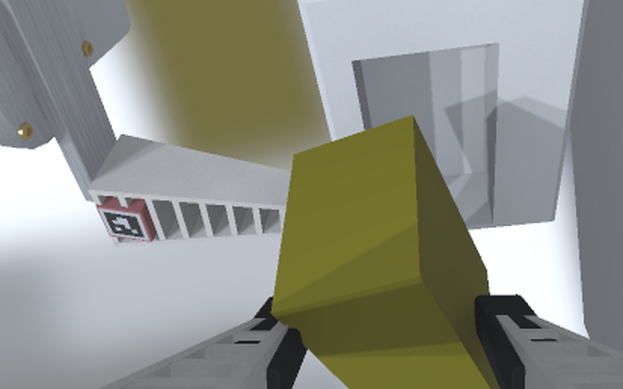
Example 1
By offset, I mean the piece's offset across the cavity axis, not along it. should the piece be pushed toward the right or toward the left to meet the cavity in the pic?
toward the right

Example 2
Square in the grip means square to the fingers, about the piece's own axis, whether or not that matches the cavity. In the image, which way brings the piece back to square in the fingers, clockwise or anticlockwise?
clockwise

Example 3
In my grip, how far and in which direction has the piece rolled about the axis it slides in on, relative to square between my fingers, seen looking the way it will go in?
22° counterclockwise

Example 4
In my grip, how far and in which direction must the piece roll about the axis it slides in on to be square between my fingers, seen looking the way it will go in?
22° clockwise

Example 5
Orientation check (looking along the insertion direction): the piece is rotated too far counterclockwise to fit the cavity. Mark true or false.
True

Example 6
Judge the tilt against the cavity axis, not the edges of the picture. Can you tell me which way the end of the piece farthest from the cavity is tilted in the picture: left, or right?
Left

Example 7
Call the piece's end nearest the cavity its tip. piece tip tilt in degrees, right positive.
2

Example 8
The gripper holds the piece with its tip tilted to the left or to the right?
The tip is tilted to the right.
